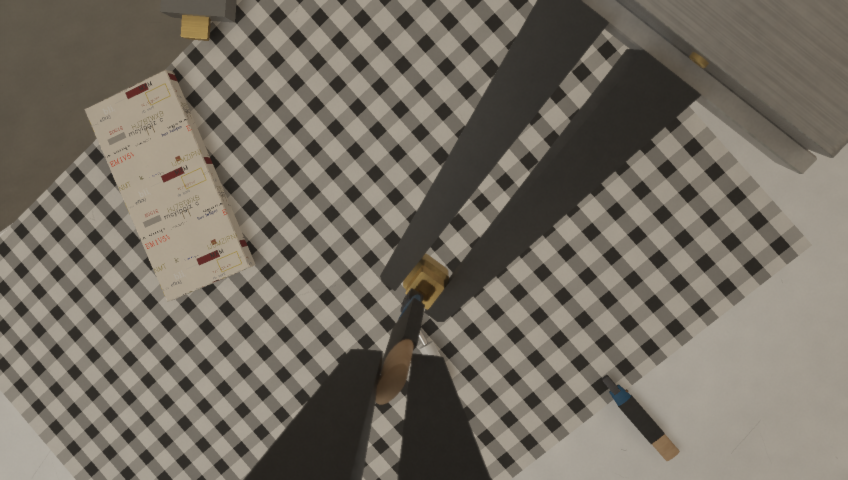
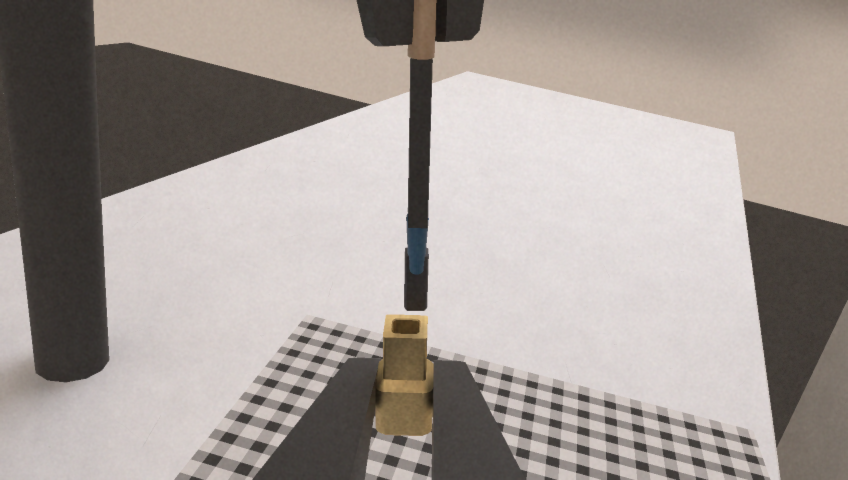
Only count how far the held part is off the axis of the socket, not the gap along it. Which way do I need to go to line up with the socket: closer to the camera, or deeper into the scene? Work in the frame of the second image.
Closer to the camera.
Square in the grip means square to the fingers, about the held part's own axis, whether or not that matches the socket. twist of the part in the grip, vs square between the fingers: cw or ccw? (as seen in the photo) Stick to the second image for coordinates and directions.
cw
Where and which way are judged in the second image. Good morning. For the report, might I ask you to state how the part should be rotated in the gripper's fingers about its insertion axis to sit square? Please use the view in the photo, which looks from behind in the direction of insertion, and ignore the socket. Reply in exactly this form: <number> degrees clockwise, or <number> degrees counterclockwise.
29 degrees counterclockwise
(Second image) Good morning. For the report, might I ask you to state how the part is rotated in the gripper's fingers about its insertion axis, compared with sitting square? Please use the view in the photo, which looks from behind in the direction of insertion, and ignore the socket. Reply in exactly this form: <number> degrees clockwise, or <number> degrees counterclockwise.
29 degrees clockwise
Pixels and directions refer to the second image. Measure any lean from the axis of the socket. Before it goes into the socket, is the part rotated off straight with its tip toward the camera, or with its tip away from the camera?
It's rotated with its tip toward the camera.
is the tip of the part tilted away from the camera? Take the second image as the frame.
no
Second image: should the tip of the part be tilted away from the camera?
yes
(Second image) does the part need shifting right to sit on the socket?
no
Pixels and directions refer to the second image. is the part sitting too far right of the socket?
yes
